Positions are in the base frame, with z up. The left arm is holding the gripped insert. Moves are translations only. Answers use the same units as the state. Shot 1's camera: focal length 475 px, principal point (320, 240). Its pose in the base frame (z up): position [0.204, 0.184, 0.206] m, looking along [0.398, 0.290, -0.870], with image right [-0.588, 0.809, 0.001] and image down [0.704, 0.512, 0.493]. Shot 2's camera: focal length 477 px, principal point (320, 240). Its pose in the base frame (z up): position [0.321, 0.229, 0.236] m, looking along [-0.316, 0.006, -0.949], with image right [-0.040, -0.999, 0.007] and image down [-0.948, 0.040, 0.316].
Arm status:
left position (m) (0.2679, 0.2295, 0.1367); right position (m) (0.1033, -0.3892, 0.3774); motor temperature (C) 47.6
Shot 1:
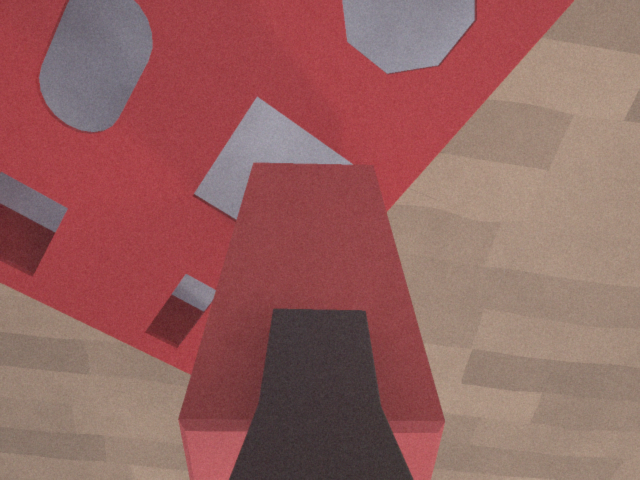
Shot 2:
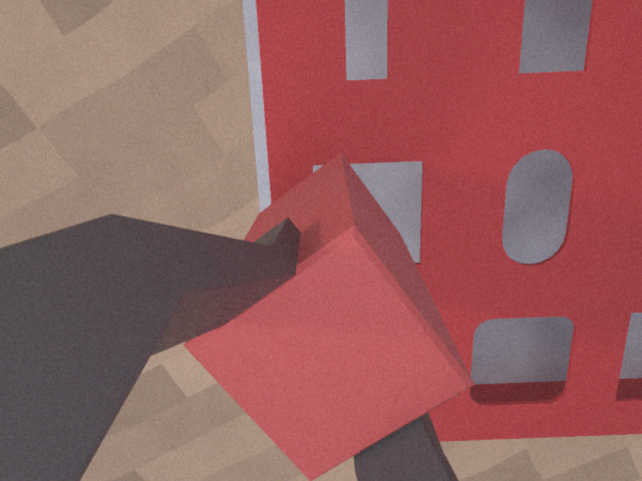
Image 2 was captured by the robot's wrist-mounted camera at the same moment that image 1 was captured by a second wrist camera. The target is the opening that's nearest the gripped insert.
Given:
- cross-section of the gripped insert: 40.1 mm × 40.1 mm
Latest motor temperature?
47.6 C
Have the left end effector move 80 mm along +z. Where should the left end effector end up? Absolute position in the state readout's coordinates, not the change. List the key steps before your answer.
Now at (0.2679, 0.2295, 0.1367)
Move by (0.0000, 0.0000, 0.0800)
x: 0.2679 + 0.0000 = 0.2679
y: 0.2295 + 0.0000 = 0.2295
z: 0.1367 + 0.0800 = 0.2167
So: (0.2679, 0.2295, 0.2167)
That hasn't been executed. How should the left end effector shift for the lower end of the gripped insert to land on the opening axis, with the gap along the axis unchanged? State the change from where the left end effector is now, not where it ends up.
(0.0000, -0.0161, 0.0000)
